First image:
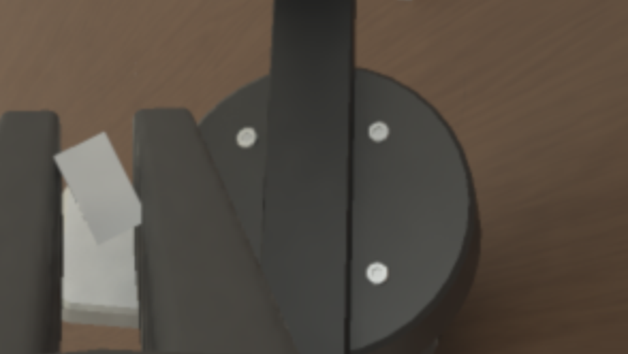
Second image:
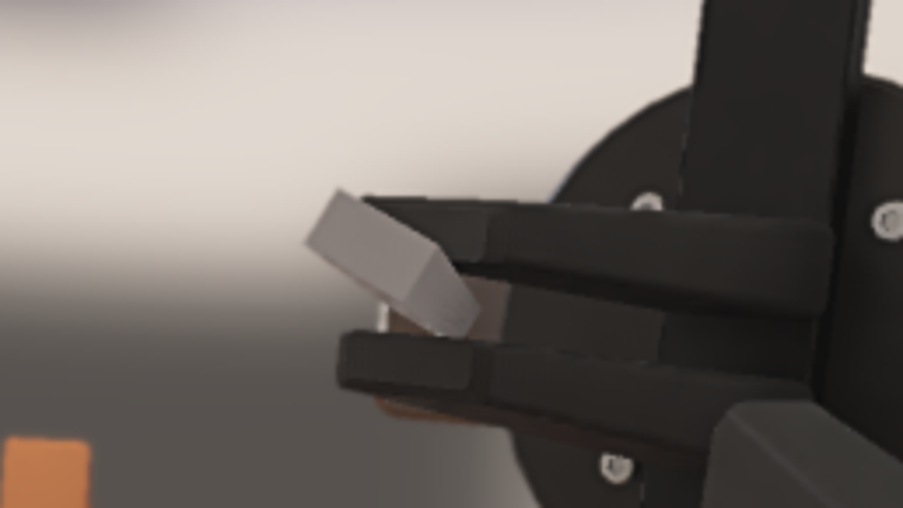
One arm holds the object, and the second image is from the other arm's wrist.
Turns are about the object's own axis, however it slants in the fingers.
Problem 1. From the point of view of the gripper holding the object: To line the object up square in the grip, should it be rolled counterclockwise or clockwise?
Clockwise
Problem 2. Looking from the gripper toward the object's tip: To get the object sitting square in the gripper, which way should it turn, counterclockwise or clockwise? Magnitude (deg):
Clockwise, 25.3 deg
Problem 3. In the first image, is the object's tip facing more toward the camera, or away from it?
Away
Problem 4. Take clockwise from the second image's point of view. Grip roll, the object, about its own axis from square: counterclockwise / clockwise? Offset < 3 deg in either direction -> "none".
Clockwise
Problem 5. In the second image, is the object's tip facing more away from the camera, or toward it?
Toward
